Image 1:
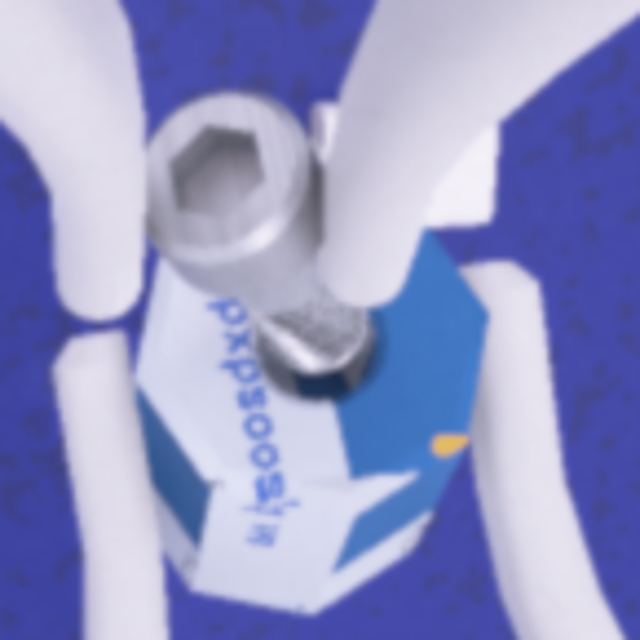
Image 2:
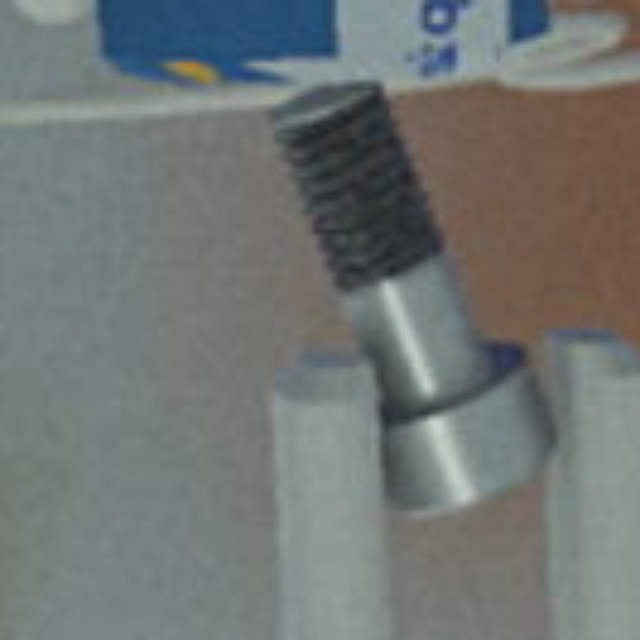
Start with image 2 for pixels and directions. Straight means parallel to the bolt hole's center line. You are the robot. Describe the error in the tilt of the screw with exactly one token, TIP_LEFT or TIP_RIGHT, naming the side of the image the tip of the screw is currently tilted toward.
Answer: TIP_LEFT
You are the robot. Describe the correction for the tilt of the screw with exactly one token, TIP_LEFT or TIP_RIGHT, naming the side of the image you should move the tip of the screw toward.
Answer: TIP_RIGHT
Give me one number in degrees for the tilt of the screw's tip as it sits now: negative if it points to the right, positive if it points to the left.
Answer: +20°
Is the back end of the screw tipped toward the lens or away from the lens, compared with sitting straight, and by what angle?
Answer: Away from the lens, 6°
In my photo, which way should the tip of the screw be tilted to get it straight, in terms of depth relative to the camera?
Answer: Away from the camera
